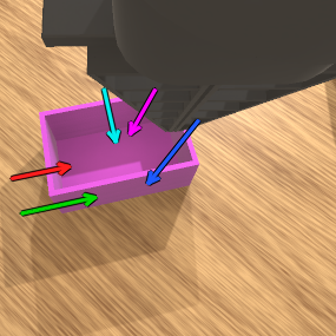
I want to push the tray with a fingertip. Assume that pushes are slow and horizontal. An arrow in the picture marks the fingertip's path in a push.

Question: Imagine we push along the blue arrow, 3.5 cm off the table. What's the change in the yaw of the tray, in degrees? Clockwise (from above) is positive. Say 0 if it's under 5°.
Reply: 36

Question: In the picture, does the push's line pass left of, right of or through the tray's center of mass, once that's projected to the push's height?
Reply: Right of it

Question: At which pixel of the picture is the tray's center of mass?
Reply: (118, 153)

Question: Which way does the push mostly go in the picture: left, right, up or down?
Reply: down
